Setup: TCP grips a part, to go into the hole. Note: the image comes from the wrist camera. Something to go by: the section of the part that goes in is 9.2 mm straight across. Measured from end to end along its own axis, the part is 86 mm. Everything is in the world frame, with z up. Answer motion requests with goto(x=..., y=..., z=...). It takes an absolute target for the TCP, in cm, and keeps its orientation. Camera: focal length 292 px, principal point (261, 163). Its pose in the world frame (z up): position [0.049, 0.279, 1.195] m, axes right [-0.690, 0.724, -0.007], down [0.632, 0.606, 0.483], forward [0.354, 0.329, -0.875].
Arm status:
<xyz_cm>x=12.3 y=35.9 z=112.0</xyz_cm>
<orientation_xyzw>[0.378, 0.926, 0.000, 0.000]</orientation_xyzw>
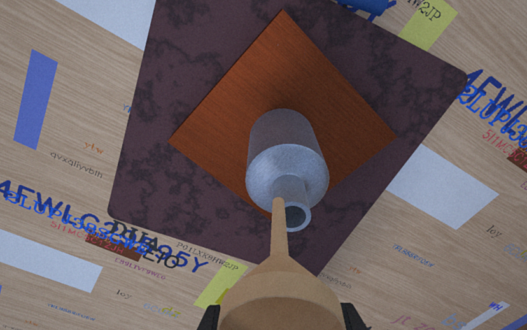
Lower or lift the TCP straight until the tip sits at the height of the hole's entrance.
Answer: goto(x=12.3, y=35.9, z=111.7)
